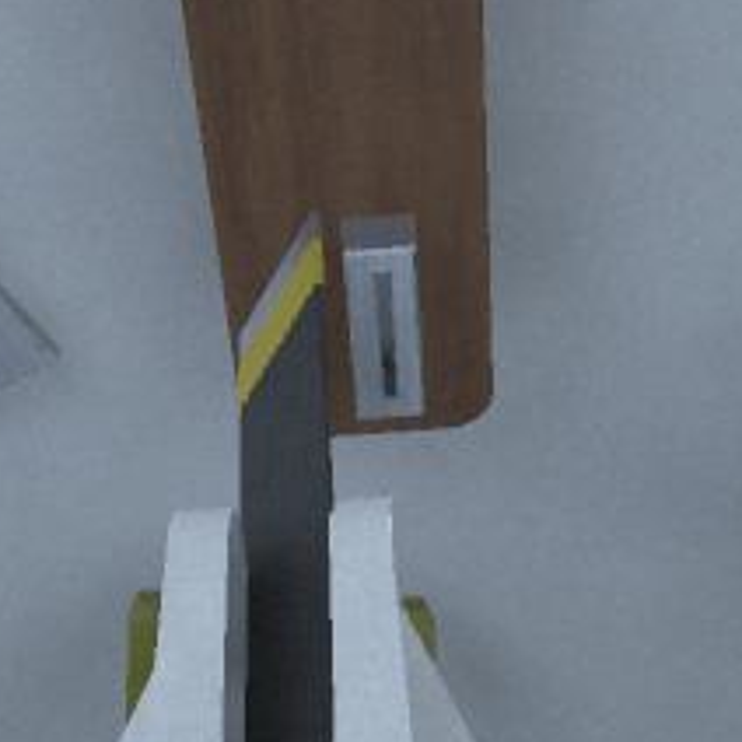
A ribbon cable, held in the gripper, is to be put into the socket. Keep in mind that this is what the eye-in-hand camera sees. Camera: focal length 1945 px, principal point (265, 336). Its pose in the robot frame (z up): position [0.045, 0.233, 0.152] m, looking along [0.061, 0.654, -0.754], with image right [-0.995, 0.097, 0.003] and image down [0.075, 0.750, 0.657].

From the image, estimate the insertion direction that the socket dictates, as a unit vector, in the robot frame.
[0.00, 0.00, -1.00]

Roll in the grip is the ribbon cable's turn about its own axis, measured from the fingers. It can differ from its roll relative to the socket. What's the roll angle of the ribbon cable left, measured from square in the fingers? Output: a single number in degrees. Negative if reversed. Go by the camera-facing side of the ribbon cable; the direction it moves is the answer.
-31

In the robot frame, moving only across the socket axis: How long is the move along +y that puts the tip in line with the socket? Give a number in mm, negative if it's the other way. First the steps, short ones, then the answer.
Move right ≈ 9.2 mm, along [-1.00, 0.04, 0.00]
Move farther from the camera ≈ 11.7 mm, along [0.04, 1.00, 0.00]
y: 9.2 × 0.04 + 11.7 × 1.0 = 12.1 mm
=> 12.1

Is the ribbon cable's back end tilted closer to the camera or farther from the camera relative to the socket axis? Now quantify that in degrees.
3 degrees closer

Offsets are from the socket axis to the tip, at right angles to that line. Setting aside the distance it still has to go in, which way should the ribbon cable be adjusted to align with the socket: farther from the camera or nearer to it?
Farther

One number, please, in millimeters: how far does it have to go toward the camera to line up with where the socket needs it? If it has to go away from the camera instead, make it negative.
-11.7 mm

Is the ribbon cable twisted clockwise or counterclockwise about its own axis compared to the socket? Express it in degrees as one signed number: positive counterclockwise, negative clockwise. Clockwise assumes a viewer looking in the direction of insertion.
-31

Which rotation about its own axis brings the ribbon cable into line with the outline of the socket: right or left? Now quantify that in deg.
31 degrees left

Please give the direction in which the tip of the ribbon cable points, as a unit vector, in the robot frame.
[0.01, 0.05, -1.00]

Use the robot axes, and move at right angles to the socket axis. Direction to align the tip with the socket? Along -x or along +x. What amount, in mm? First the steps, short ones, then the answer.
Move right ≈ 9.2 mm, along [-1.00, 0.04, 0.00]
Move farther from the camera ≈ 11.7 mm, along [0.04, 1.00, 0.00]
x: 9.2 × -1.0 + 11.7 × 0.04 = -8.7 mm
=> 8.7 mm -x

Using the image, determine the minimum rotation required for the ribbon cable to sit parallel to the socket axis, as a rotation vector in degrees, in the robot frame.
[-3, 1, 0]

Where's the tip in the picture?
(278, 276)

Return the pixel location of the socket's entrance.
(386, 338)

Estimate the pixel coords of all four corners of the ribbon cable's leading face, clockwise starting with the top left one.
(312, 210), (320, 213), (246, 339), (238, 336)

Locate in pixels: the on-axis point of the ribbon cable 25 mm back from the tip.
(283, 473)

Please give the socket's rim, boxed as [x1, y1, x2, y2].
[374, 274, 397, 399]

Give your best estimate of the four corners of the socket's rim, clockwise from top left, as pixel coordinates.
(374, 275), (388, 274), (397, 398), (384, 399)

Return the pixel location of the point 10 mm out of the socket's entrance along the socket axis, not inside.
(392, 414)

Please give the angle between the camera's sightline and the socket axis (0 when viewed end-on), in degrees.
41

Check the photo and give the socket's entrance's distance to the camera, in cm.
17.7 cm

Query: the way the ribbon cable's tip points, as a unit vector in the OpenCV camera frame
[-0.01, -0.61, 0.79]

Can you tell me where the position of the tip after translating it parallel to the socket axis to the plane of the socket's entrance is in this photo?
(278, 242)

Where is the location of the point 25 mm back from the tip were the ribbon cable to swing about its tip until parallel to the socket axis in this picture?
(281, 486)
